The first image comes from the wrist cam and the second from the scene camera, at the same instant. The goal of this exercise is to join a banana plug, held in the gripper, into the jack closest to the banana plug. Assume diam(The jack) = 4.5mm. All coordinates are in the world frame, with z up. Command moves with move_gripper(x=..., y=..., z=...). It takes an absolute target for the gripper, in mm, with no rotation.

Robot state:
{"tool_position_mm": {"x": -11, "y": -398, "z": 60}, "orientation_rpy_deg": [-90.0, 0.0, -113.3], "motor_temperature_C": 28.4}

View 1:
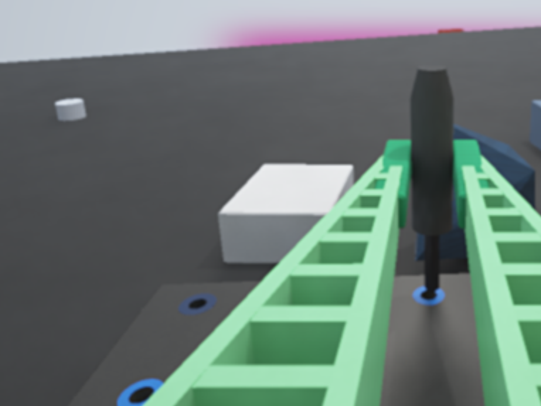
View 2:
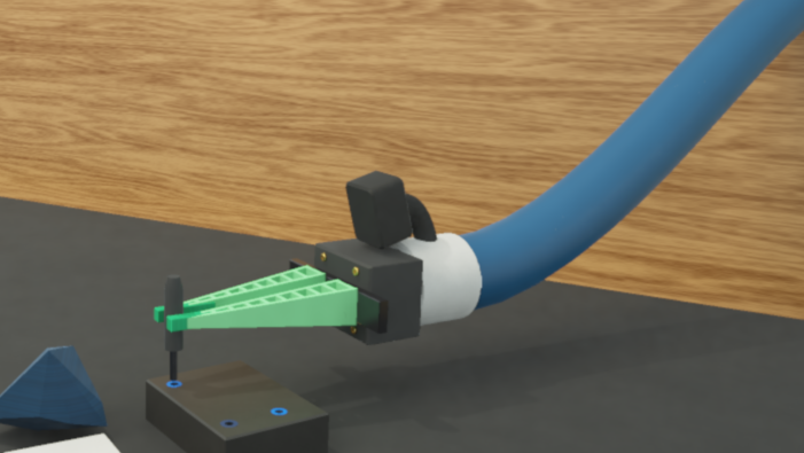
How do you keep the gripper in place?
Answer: move_gripper(x=-11, y=-398, z=60)
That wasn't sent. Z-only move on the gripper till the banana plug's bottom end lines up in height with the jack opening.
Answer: move_gripper(x=-11, y=-398, z=58)
